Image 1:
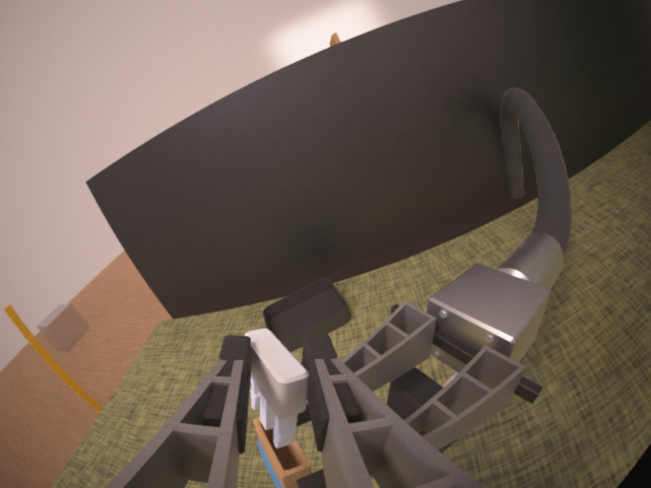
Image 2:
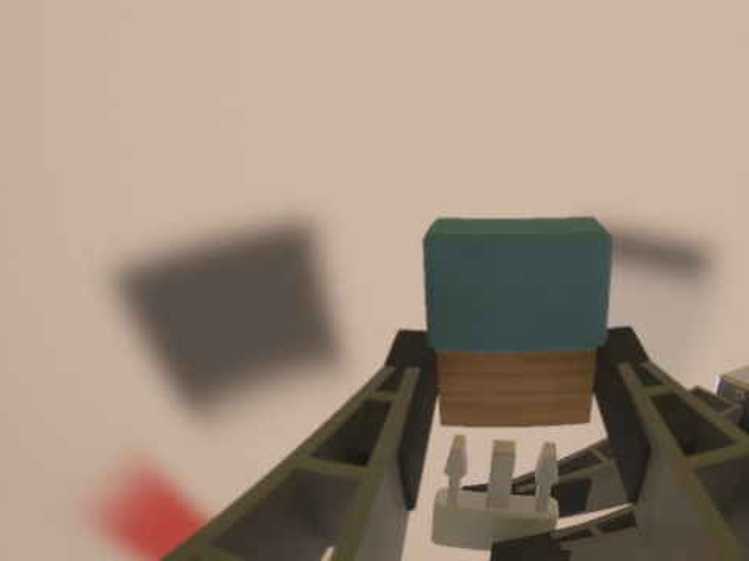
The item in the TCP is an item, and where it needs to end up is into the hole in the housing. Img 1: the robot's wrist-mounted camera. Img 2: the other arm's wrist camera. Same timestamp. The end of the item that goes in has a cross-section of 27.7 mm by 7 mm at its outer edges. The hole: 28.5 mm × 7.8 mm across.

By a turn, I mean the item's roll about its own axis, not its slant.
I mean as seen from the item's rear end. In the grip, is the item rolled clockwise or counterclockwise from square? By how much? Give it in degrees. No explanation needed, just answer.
Counterclockwise, 22°

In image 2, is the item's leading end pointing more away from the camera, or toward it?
Toward
